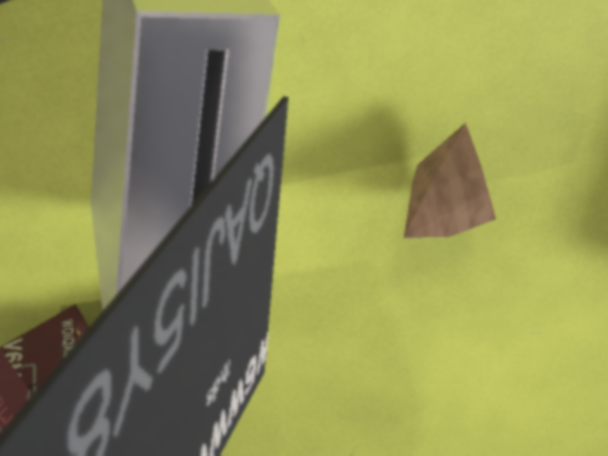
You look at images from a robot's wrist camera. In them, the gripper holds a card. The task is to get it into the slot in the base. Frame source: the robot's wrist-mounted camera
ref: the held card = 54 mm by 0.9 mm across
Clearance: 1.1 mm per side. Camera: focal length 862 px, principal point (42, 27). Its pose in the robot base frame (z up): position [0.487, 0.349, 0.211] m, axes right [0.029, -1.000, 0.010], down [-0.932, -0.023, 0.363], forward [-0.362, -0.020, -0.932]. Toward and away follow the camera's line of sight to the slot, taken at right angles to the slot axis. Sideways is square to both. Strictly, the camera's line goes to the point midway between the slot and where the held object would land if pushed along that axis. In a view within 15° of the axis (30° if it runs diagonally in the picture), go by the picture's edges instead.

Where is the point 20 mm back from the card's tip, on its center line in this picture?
(227, 315)
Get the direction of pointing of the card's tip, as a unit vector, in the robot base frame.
[0.04, -0.55, -0.83]
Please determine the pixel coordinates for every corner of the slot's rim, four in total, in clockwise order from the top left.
(207, 50), (226, 50), (195, 322), (178, 322)
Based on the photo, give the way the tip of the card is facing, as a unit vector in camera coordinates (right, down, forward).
[0.54, -0.33, 0.77]
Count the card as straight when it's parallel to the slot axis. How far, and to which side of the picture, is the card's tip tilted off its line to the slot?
31° to the right
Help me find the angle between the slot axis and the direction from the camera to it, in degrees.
34
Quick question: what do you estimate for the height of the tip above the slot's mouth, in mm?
14.0
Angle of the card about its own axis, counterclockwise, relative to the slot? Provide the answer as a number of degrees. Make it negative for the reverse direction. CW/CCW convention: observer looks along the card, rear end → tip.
3
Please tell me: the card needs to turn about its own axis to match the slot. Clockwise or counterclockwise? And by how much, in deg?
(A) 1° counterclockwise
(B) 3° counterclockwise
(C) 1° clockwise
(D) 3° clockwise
D
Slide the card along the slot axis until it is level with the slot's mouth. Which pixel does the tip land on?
(253, 196)
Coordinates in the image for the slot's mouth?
(201, 195)
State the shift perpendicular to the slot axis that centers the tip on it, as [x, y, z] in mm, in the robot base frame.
[0.0, 9.4, 0.0]
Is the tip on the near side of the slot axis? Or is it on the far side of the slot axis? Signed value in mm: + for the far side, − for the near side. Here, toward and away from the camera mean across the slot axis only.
3.9
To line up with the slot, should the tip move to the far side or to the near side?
Near side
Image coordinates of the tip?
(273, 243)
